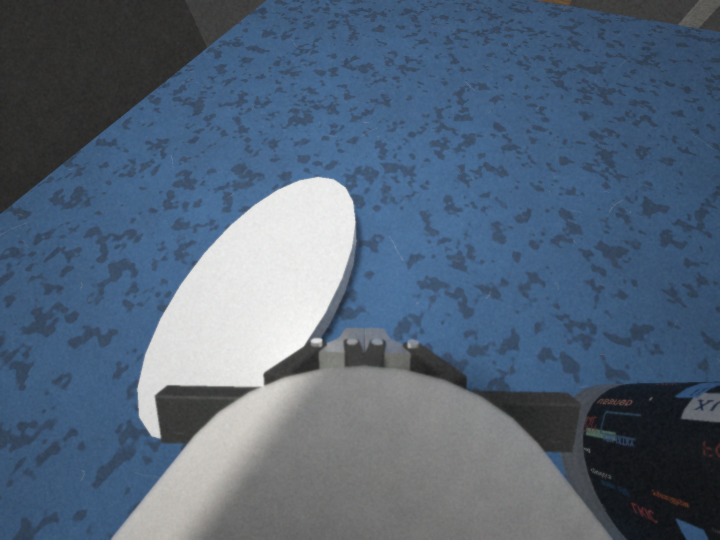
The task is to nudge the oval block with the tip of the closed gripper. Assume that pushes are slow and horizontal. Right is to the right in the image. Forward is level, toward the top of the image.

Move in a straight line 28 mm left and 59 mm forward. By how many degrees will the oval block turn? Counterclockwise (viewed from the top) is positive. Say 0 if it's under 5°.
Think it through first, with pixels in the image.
The push goes from (364, 340) to (317, 240).
In the image, it goes mostly up.
The center of mass is at (268, 288).
The push's line passes right of the center of mass.
Pushing up, right of the center of mass, turns it counterclockwise.
Answer: 23
